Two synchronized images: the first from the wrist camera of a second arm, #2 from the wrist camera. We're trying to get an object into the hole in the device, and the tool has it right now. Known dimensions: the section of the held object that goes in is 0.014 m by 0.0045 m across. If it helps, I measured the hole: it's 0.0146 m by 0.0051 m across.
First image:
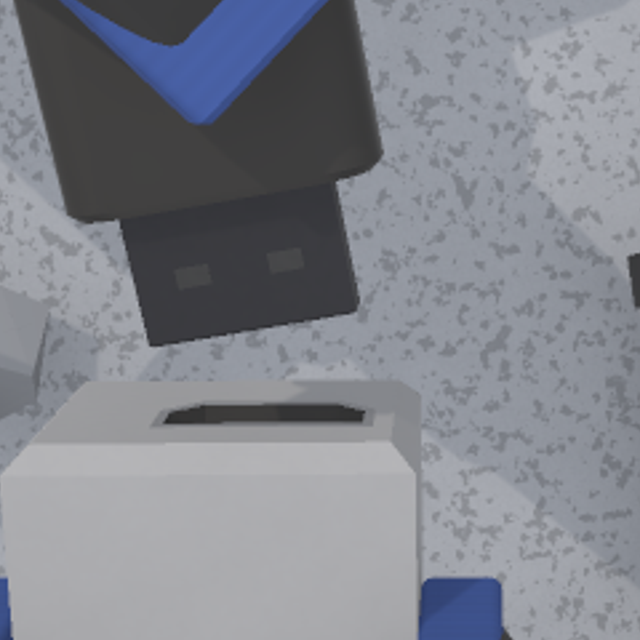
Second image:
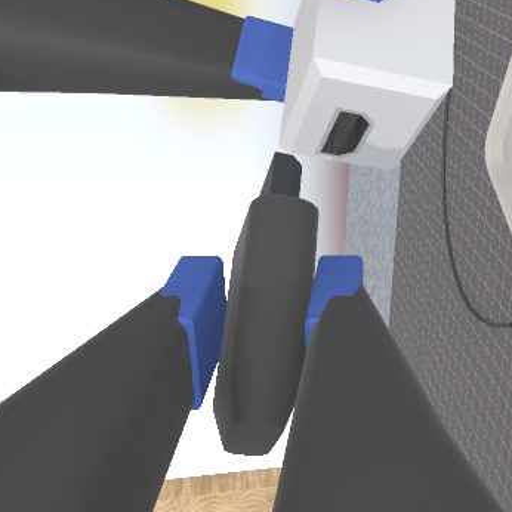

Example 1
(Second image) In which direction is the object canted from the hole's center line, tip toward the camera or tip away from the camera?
away
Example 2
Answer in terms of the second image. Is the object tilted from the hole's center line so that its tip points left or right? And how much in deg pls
left, 1.2 deg
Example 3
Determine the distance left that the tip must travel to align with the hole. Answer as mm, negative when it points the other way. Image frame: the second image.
-9
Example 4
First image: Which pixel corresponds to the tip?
(258, 323)
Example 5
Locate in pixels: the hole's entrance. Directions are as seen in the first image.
(266, 413)
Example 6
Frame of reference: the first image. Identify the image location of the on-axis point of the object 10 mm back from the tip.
(226, 177)
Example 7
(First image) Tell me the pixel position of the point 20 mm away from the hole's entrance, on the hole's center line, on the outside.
(256, 144)
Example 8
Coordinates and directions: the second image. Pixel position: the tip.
(280, 179)
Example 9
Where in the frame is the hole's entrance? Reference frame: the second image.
(345, 135)
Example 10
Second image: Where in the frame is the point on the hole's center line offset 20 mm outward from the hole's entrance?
(335, 255)
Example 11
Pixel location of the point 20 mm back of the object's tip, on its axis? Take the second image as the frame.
(267, 300)
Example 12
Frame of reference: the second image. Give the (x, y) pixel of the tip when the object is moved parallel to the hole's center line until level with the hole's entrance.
(286, 127)
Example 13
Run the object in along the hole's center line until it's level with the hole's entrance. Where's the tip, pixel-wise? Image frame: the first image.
(263, 451)
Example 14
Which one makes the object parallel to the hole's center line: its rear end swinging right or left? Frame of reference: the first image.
right
